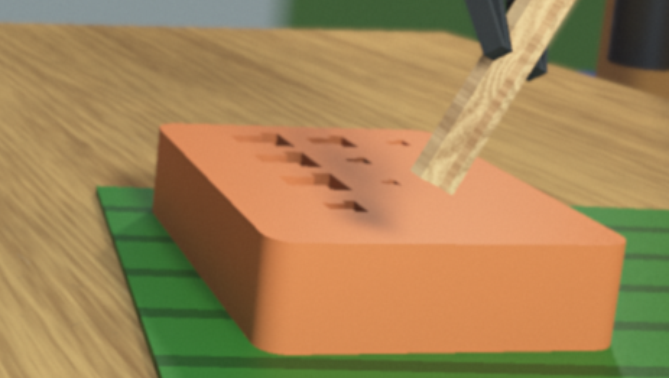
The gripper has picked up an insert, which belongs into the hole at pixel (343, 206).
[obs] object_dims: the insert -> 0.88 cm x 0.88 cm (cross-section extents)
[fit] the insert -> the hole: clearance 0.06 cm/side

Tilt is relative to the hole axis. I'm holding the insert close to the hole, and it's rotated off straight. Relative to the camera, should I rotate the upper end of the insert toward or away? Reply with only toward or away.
toward
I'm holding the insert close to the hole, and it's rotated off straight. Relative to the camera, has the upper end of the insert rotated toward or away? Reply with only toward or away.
away
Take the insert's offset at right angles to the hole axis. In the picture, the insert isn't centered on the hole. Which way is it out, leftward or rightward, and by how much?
Rightward, 19 mm
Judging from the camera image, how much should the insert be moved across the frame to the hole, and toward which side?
19 mm toward the left
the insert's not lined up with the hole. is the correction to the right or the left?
to the left
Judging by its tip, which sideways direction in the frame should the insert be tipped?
Right
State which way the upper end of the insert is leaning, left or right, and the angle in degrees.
Right, 24 degrees
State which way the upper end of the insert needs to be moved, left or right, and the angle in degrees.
Left, 24 degrees
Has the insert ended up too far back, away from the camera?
No
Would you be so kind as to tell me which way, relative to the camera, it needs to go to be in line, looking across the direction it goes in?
Away from the camera
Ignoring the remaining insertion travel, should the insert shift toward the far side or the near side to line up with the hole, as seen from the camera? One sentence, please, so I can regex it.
It should shift toward the far side.
